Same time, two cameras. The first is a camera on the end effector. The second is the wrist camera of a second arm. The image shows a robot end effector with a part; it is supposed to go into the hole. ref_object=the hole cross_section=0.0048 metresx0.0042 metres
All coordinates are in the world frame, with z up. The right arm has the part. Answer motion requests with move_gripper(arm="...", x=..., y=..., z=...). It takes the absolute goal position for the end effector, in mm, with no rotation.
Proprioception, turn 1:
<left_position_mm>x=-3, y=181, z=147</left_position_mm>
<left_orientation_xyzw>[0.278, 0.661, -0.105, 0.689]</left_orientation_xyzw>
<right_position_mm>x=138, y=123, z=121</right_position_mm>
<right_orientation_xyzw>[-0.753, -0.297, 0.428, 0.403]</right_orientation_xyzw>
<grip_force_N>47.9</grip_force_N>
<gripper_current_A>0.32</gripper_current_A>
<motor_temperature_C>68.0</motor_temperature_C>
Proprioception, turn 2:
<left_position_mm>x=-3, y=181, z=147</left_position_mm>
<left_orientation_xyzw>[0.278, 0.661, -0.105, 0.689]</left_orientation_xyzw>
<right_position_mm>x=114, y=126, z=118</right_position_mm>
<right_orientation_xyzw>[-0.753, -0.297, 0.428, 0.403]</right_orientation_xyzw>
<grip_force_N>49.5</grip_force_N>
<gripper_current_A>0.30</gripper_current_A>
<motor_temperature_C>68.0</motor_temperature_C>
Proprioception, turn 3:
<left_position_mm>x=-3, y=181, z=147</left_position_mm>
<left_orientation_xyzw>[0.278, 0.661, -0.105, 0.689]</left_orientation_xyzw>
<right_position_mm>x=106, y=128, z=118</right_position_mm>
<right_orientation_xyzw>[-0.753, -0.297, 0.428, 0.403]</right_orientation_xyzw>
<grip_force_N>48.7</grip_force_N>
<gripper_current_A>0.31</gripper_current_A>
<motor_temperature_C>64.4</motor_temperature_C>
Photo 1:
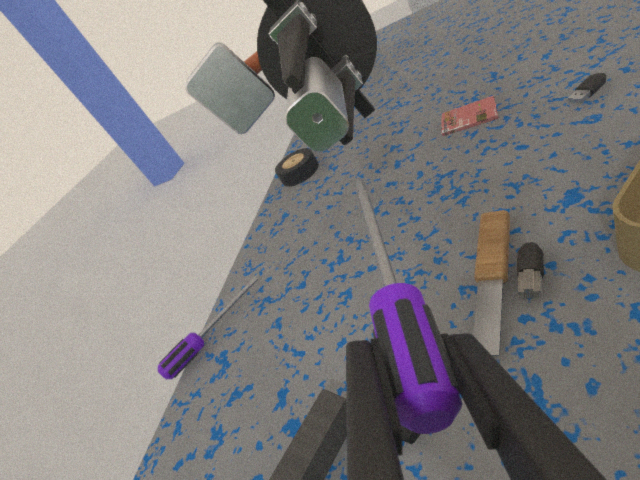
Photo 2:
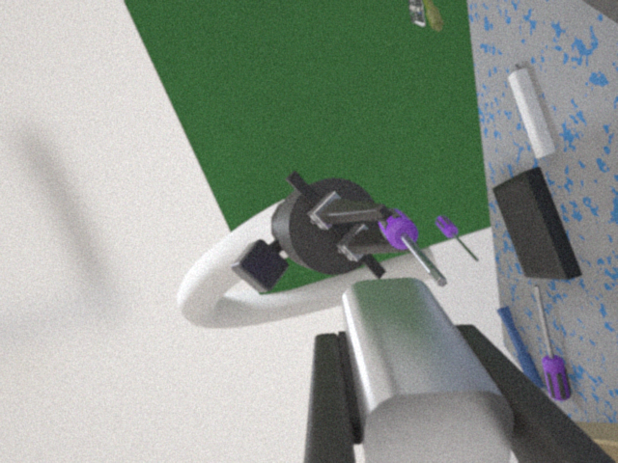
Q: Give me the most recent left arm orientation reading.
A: [0.278, 0.661, -0.105, 0.689]
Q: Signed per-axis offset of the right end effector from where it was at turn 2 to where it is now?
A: x=-8, y=2, z=0
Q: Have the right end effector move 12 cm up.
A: move_gripper(arm="right", x=106, y=128, z=238)
